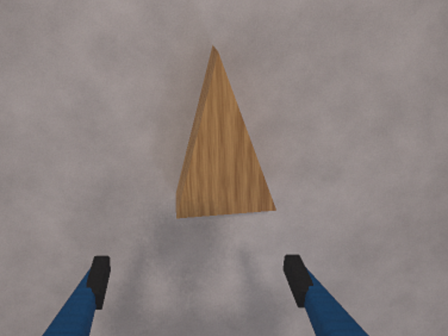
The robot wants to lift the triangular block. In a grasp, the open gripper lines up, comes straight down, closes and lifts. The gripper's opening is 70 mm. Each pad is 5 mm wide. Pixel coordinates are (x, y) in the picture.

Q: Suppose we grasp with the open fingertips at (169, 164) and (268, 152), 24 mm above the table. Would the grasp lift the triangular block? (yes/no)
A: yes
